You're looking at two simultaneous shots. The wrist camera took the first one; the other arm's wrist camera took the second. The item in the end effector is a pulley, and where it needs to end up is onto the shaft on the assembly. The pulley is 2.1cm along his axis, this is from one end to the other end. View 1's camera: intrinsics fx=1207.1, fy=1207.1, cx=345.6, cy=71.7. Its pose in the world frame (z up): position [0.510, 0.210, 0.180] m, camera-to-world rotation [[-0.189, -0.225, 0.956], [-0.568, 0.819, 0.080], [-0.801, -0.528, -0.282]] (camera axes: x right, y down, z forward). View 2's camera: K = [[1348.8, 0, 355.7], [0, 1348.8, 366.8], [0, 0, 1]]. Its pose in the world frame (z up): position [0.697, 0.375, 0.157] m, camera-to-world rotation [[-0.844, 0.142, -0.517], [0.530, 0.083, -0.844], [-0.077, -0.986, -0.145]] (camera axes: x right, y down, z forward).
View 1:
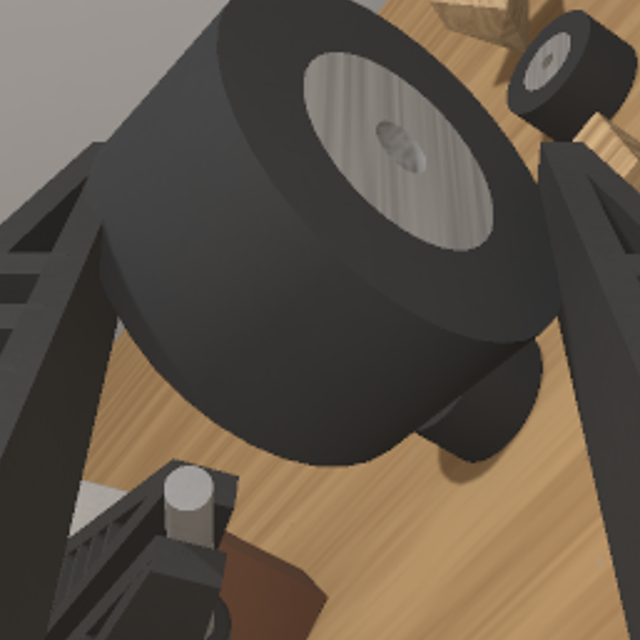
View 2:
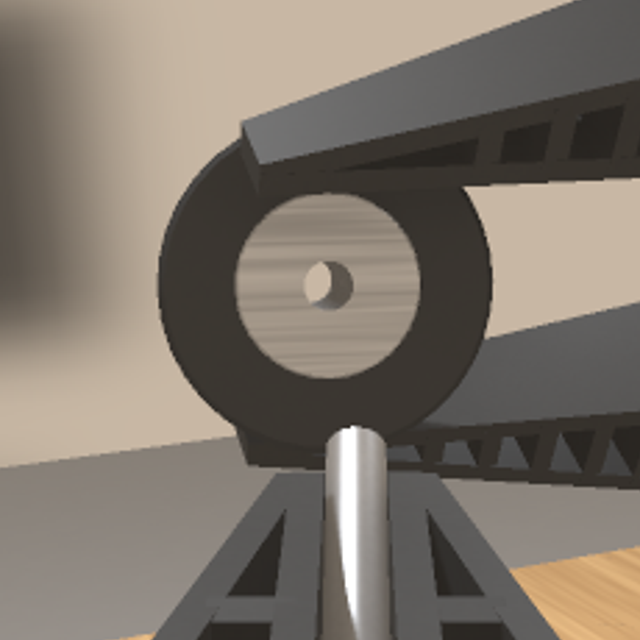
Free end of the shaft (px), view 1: (188, 487)
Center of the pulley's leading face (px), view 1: (261, 279)
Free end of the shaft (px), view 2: (356, 449)
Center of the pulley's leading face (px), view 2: (328, 285)
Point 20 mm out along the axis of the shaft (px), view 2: (356, 317)
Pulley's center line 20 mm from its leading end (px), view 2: (310, 280)
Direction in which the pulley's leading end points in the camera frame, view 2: [0.14, 0.10, -0.99]
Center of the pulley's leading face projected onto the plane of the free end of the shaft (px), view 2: (323, 502)
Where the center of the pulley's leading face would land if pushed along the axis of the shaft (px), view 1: (254, 469)
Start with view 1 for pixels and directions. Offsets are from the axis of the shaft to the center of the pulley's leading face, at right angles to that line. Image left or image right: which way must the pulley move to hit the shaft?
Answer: Image left
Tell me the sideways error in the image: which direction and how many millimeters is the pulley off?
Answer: Right, 7.5 mm
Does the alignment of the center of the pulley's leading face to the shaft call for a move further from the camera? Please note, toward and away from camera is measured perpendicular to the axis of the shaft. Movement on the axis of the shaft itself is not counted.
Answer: No
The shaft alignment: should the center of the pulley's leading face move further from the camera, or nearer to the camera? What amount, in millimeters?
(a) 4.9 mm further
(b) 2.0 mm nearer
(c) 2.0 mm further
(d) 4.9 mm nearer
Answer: b
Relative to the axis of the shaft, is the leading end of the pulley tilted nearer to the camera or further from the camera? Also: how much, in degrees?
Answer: Nearer, 3.7 deg
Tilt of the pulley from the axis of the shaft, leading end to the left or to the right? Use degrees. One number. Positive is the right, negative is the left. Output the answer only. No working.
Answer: -35.3
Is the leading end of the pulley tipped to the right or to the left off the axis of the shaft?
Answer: Left
